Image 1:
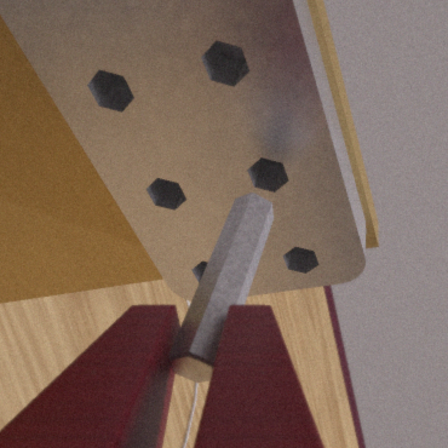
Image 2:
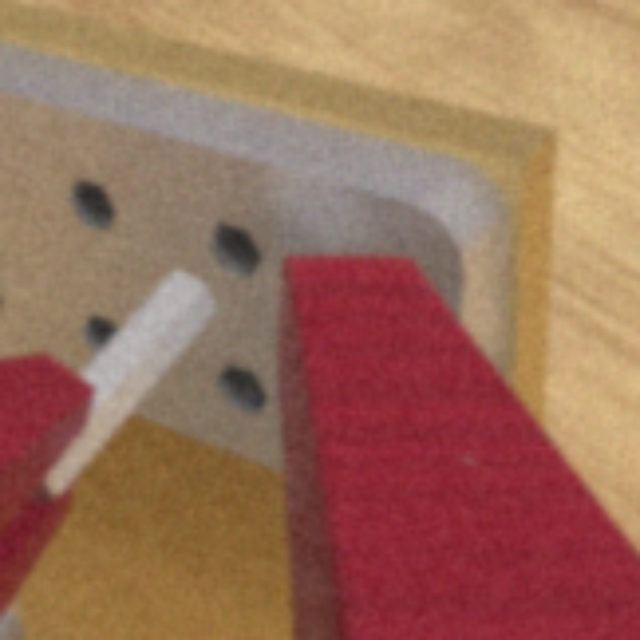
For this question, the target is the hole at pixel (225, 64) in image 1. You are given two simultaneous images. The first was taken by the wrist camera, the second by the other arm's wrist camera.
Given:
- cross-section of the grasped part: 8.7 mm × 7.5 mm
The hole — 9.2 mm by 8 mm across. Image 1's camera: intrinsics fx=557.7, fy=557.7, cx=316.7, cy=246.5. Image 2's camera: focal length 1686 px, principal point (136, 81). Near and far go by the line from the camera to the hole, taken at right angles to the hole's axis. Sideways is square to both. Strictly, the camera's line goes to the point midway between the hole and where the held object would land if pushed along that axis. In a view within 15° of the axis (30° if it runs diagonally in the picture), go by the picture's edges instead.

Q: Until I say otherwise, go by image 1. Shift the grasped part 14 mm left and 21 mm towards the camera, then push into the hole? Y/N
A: No. Swing the grasped part's rear end 4° right and 6° towards the camera, pivoting on its tip. Roll it 15° counterclockwise, as seen from its rear end. Then make that move, and slide it straight in.
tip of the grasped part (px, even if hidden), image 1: (255, 207)
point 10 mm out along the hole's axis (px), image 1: (214, 88)
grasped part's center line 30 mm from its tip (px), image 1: (209, 327)
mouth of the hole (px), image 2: (92, 205)
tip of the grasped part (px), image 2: (191, 294)
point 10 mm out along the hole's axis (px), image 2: (50, 235)
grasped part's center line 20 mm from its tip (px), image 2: (110, 385)
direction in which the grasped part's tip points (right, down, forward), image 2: [0.54, -0.51, 0.67]
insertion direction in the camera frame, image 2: [0.59, -0.39, 0.71]
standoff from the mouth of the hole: 11 mm
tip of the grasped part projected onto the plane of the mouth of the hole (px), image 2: (234, 256)
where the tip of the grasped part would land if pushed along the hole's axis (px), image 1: (263, 176)
